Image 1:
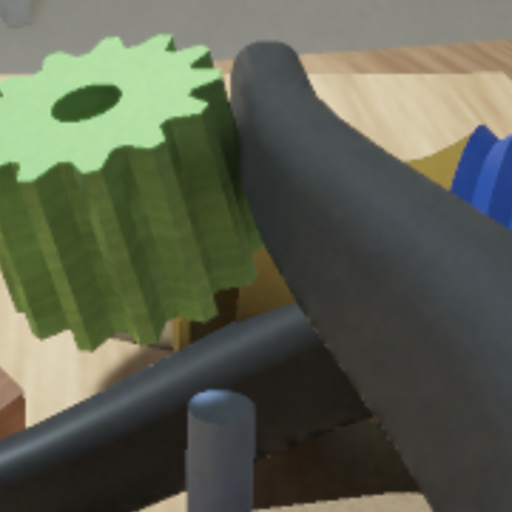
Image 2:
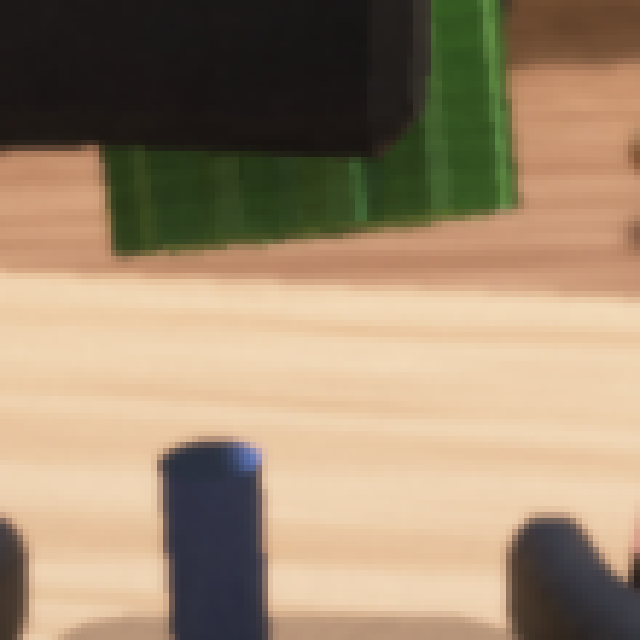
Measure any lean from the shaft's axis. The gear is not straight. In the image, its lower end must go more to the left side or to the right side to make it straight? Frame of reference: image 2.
left
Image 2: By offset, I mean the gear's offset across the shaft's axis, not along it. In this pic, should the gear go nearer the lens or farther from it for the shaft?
Nearer
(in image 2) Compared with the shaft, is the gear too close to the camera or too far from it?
Too far
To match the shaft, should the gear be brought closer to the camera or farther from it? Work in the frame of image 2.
Closer
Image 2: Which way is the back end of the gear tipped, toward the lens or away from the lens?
Away from the lens
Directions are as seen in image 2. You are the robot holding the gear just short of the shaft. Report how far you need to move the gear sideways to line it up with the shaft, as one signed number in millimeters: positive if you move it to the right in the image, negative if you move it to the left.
-8 mm
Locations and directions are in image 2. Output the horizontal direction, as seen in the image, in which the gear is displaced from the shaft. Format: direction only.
right
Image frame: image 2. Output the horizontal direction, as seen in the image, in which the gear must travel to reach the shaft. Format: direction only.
left
